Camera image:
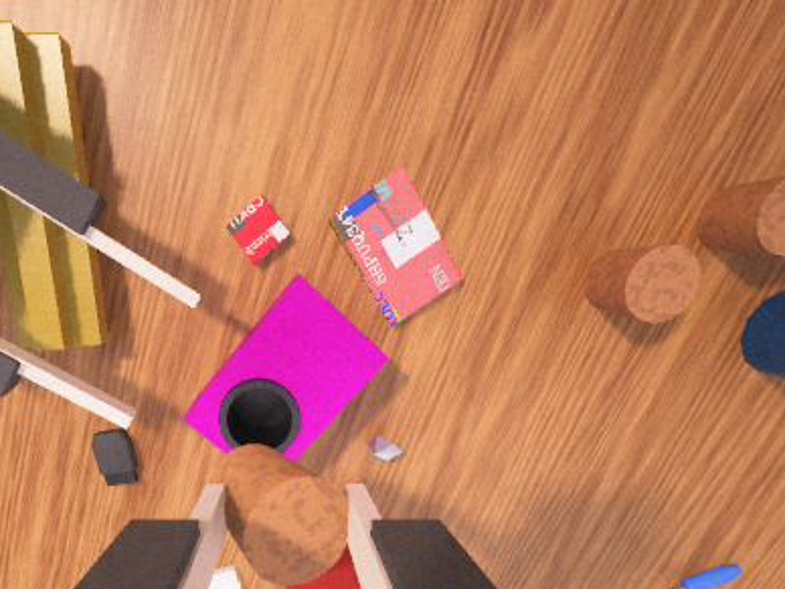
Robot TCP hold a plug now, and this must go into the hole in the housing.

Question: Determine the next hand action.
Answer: Swing the plug's back end 21° left and 5° away from the camera, pivoting on its leading end. Then slide it straight in.
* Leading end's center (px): (251, 485)
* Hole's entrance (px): (259, 420)
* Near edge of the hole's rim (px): (263, 388)
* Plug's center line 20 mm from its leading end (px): (271, 505)
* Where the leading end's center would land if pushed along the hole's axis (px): (259, 420)
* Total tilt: 22°
